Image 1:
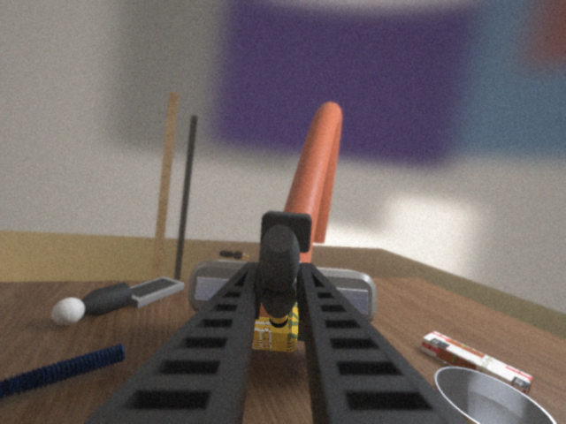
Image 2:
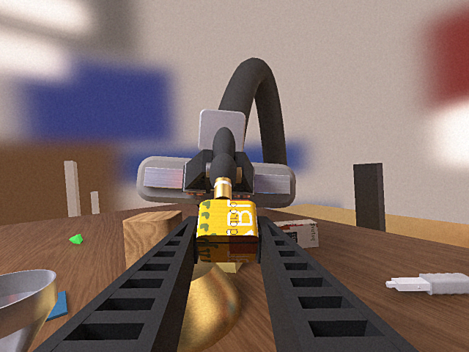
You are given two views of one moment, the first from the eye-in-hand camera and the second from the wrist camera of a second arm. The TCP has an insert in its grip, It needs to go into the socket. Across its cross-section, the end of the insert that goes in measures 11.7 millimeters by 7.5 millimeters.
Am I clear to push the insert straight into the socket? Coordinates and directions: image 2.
Yes. It's lined up and straight, so push it straight in.
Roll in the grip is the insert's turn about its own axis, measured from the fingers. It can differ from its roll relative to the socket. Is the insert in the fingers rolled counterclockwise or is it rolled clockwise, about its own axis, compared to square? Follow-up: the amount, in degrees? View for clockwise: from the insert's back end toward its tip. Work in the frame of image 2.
3 degrees clockwise
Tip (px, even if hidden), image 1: [278, 309]
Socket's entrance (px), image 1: [279, 313]
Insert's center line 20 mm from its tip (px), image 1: [279, 286]
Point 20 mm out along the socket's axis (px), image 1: [279, 291]
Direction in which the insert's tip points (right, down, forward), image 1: [-0.02, 0.66, 0.75]
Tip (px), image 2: [222, 204]
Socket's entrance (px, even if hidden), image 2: [222, 213]
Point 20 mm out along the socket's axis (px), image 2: [223, 177]
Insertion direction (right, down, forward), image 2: [0.01, 0.73, -0.68]
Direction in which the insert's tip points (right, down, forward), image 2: [0.01, 0.73, -0.68]
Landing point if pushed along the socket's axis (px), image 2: [222, 213]
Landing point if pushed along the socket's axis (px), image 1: [278, 313]
